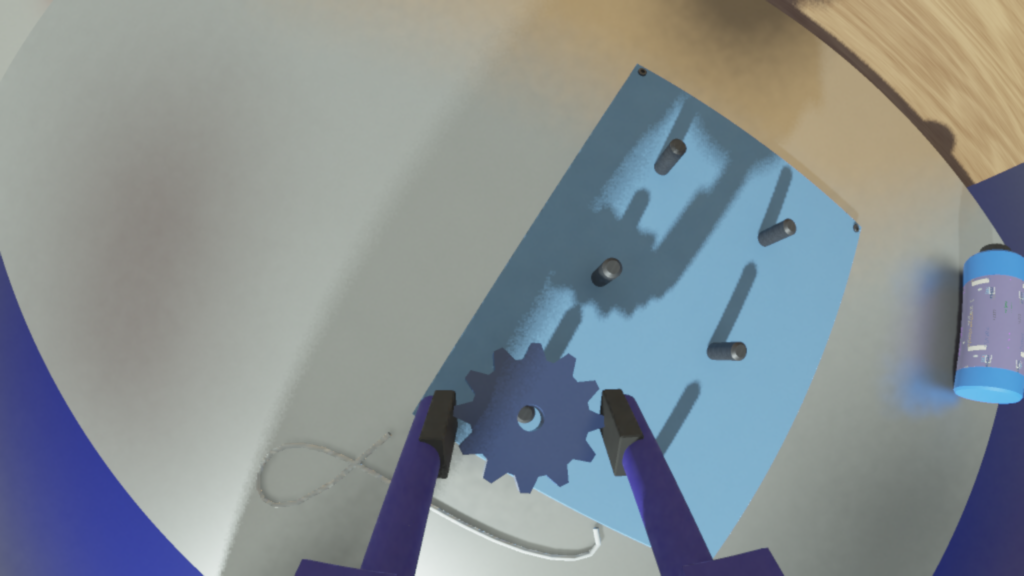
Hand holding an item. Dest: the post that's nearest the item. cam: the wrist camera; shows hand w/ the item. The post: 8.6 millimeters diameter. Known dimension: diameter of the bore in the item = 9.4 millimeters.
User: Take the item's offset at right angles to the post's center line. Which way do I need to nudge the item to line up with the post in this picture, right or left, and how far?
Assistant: Left, 0.8 mm
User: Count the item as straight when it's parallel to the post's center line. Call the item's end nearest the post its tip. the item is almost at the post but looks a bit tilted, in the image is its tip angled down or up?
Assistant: its tip is angled down.
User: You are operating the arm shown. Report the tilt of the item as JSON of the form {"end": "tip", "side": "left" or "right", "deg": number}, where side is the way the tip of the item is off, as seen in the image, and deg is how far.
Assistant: {"end": "tip", "side": "left", "deg": 5}
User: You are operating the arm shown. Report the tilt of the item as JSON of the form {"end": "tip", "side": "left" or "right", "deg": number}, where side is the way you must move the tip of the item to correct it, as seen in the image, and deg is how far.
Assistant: {"end": "tip", "side": "right", "deg": 5}
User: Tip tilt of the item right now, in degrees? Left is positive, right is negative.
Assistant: +5°
